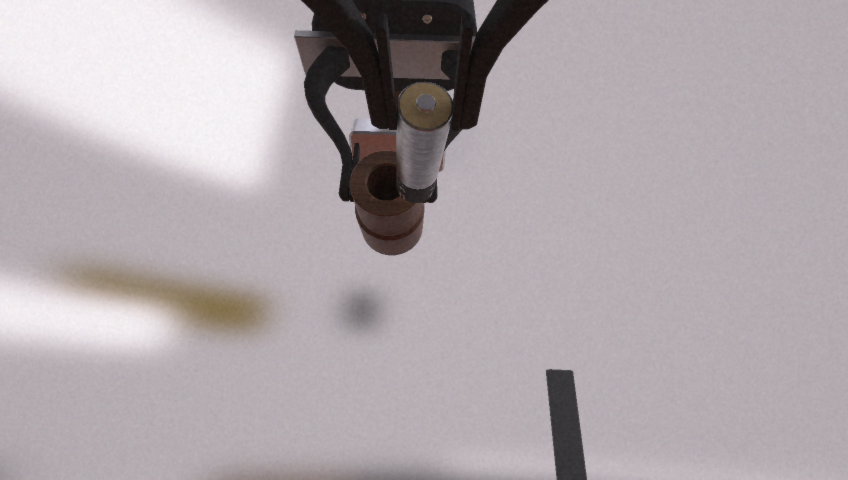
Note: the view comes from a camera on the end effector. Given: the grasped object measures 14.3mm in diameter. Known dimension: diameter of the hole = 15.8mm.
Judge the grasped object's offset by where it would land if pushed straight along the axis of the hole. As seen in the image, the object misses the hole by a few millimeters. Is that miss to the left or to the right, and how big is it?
To the right, 11.2 mm

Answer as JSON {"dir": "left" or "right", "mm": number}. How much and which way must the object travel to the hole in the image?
{"dir": "left", "mm": 11.2}

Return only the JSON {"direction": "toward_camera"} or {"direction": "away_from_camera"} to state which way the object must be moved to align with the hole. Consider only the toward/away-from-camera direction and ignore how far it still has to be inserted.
{"direction": "away_from_camera"}

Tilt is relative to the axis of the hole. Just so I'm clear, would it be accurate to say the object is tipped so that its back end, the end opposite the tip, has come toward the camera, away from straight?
Yes

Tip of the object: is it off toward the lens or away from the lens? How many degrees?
Away from the lens, 3°

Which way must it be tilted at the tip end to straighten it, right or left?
right

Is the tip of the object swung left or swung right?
It's swung left.

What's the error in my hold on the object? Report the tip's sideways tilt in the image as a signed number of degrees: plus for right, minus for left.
-2°
